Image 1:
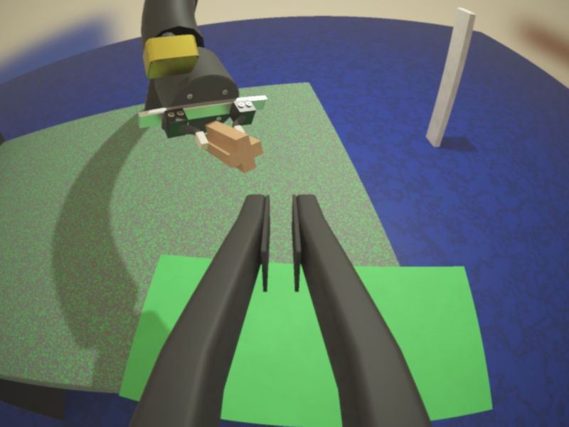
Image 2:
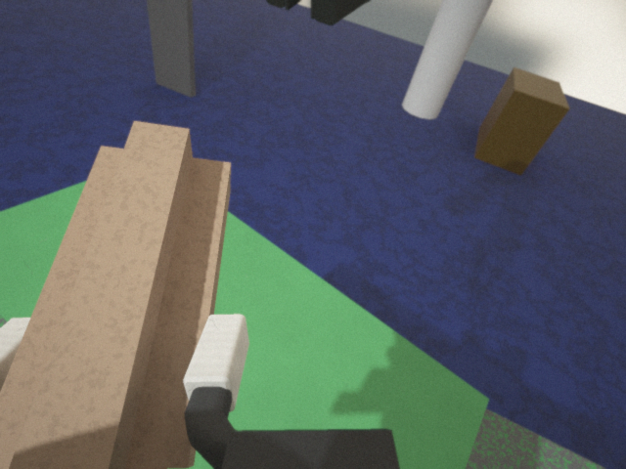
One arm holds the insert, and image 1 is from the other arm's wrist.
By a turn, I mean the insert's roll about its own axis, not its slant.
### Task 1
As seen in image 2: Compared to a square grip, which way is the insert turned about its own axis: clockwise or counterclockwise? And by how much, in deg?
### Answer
Clockwise, 13°
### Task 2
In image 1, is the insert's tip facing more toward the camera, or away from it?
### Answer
Toward
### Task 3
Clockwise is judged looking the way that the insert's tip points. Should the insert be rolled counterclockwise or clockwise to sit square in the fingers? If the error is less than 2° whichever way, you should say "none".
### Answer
Counterclockwise
